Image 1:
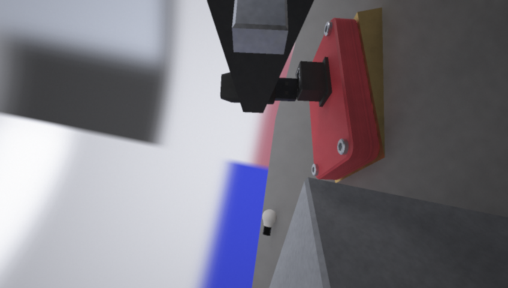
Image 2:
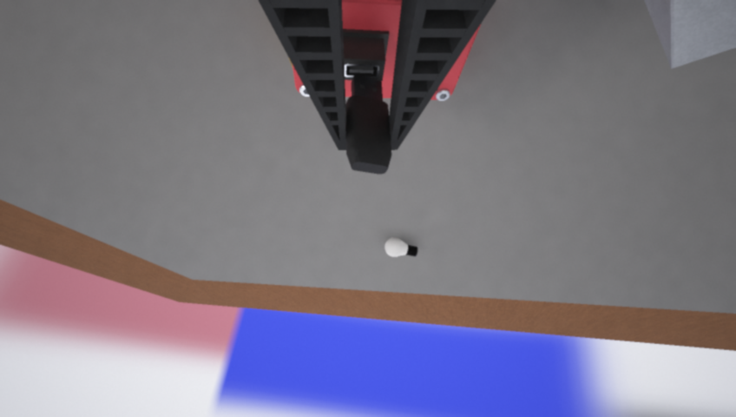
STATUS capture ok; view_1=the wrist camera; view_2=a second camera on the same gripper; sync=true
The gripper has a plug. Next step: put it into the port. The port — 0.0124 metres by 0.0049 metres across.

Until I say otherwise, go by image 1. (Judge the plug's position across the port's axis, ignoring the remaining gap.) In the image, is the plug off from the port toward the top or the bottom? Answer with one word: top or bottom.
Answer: bottom
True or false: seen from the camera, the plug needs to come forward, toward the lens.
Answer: True
